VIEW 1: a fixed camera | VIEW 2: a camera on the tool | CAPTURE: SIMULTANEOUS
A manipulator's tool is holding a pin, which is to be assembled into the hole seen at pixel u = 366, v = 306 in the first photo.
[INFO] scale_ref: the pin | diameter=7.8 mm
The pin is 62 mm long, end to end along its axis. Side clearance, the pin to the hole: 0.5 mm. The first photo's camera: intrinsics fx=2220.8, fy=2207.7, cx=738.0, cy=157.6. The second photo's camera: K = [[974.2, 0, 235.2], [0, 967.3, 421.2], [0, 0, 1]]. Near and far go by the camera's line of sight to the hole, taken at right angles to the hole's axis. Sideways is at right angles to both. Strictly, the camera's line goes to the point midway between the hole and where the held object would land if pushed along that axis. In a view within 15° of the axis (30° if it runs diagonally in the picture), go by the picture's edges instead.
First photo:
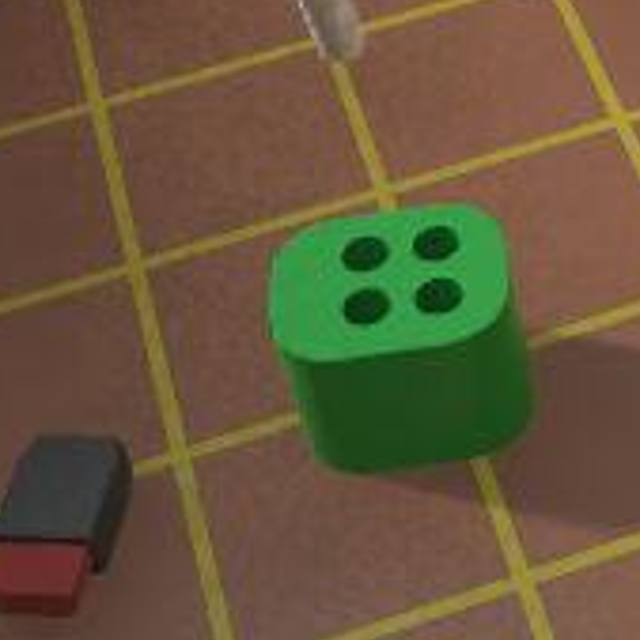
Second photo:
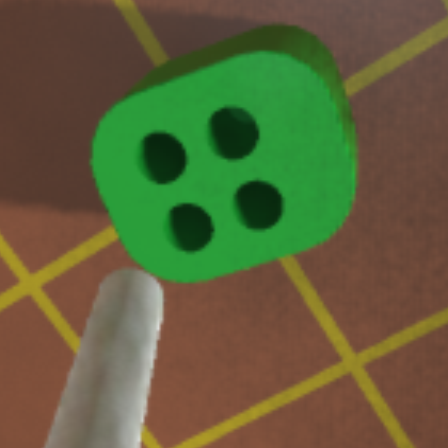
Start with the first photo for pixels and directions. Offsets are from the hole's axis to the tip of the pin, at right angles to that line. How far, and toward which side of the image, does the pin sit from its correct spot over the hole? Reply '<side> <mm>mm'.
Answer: right 7.9mm
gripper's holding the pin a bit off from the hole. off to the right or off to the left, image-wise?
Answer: to the right
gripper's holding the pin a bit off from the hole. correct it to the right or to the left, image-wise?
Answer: to the left
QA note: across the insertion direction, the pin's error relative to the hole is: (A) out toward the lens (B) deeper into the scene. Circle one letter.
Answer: B
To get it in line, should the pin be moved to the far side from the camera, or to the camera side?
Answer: To the camera side, 2.8 mm.
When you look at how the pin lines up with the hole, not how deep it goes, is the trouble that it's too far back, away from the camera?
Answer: Yes
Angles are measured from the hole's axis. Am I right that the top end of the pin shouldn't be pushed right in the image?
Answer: No
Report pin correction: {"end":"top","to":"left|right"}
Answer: {"end":"top","to":"right"}
